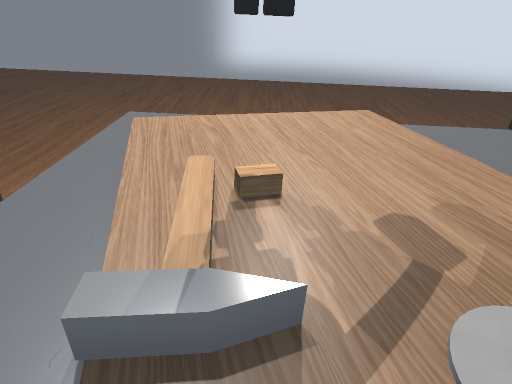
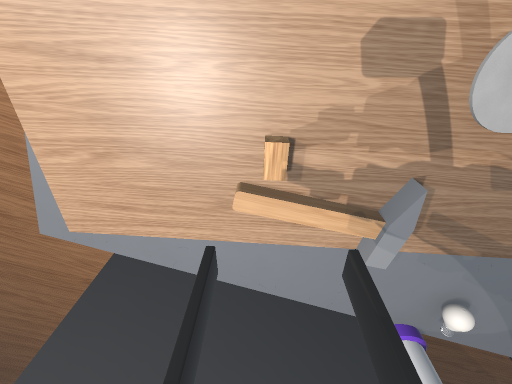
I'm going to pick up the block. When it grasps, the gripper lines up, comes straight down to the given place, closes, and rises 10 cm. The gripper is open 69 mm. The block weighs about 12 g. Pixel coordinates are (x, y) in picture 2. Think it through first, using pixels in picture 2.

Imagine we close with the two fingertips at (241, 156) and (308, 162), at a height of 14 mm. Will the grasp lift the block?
Way in: clear.
The fingers overlap it by 7 mm from their tips.
Width at the pads: 23 mm
Once gripped, the pads press on it head-on.
Weight: about 12 g
Center of mass: (275, 158), 0 mm horizontally from the middle of where it's gripped
The pads can hold that.
Answer: Yes.
